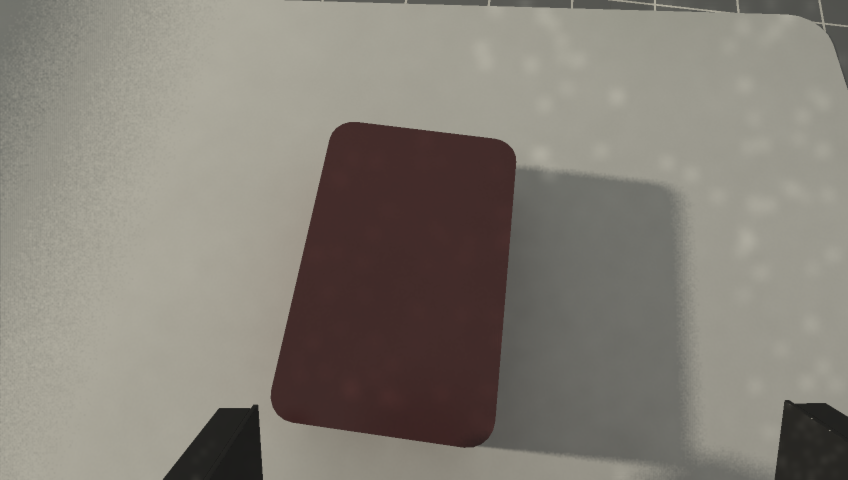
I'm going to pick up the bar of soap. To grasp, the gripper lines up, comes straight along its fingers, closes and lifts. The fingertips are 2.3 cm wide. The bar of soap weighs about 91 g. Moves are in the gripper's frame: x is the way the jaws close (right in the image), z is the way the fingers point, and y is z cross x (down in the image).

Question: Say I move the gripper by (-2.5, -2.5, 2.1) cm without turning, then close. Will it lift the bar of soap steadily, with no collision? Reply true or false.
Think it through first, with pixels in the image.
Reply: Open fingertips: (179, 304) and (623, 302)
Their height above the table: 3.6 cm
Way in: clear.
Between the pads: nothing. They close 0.6 cm short of it.
Answer: false

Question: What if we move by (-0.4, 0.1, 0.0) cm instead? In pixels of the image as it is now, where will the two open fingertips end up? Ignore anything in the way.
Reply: (240, 459) and (755, 454)
